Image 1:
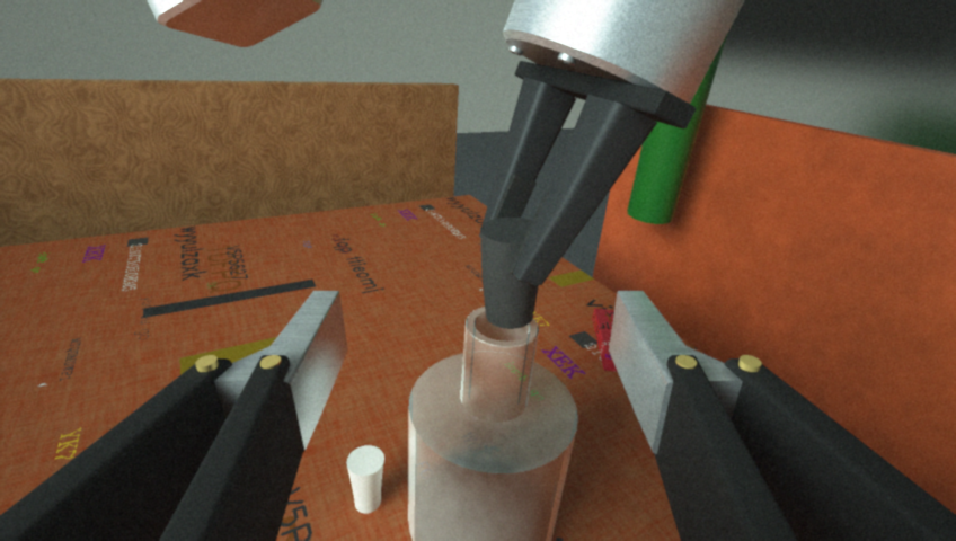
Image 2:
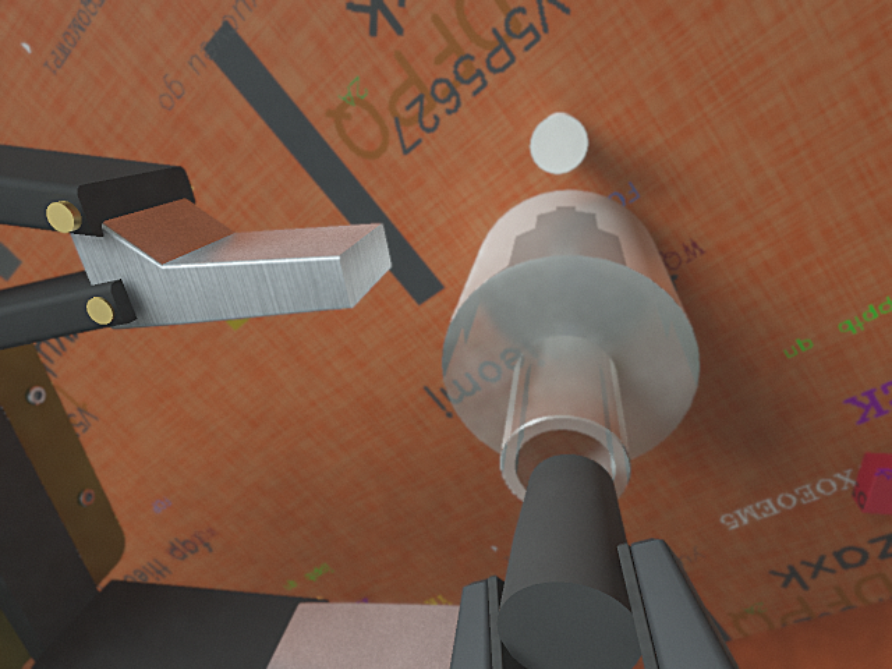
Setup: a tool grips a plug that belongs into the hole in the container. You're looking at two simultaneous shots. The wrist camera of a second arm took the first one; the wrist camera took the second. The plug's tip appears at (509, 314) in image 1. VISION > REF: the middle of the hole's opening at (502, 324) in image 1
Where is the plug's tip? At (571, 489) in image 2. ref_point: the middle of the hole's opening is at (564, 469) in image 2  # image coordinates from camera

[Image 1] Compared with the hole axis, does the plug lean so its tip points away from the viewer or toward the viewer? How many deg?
away, 1°

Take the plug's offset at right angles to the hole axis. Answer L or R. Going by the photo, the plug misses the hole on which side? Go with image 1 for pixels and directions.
R

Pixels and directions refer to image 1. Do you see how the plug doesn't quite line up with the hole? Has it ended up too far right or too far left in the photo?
It's ended up too far right.

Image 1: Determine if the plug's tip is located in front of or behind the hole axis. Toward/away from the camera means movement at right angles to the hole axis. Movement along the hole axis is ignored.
behind

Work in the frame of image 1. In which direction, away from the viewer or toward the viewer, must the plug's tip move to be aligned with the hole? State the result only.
toward

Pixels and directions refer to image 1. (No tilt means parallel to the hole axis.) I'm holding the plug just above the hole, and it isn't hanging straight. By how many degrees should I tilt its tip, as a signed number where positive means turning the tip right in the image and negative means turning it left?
-4°

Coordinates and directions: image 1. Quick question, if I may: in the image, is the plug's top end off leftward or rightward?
It is off 4° leftward.
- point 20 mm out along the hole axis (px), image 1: (507, 280)
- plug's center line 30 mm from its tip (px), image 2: (568, 601)
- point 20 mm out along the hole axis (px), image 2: (564, 538)
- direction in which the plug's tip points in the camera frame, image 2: [0.22, -0.40, 0.89]
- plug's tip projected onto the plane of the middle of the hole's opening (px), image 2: (571, 477)
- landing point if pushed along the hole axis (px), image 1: (508, 322)
